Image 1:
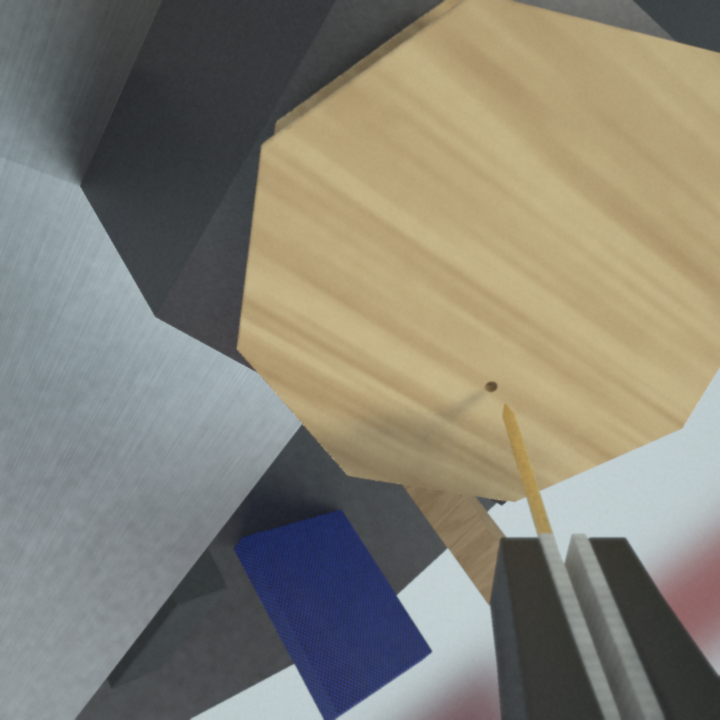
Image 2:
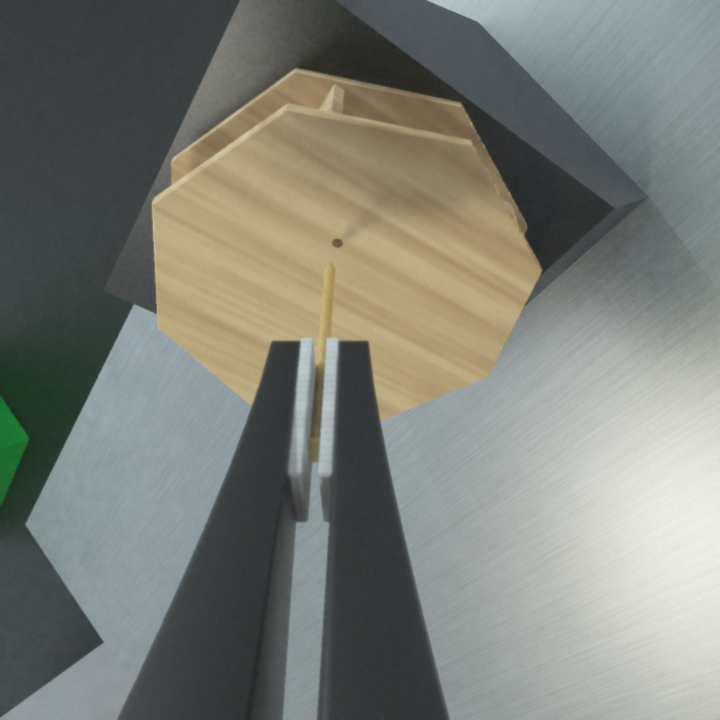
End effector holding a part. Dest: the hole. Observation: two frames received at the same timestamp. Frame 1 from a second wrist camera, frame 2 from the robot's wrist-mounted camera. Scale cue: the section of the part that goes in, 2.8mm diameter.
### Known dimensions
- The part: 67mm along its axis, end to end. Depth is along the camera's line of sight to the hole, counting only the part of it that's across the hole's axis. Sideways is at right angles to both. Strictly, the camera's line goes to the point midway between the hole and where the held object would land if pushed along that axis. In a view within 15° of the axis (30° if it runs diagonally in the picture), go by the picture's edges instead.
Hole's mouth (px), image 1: (491, 386)
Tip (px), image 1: (504, 403)
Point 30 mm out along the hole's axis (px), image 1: (519, 472)
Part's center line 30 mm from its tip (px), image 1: (536, 505)
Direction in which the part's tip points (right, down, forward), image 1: [0.00, -0.57, 0.82]
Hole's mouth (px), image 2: (337, 243)
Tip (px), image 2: (330, 261)
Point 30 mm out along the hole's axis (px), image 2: (333, 312)
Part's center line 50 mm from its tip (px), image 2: (320, 389)
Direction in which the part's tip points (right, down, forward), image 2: [0.01, -0.66, 0.75]
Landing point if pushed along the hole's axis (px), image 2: (332, 245)
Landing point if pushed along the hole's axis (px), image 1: (498, 384)

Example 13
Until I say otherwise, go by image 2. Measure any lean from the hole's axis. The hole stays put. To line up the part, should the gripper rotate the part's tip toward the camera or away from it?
Rotate the tip 4° toward the camera.

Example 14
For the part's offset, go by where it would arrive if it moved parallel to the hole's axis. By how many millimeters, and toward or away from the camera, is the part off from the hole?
0.8 mm away from the camera.

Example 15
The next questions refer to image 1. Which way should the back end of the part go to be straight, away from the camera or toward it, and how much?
Toward the camera, 3 degrees.

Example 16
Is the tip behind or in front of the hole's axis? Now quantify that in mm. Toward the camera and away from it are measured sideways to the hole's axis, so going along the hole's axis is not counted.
In front, 0.1 mm
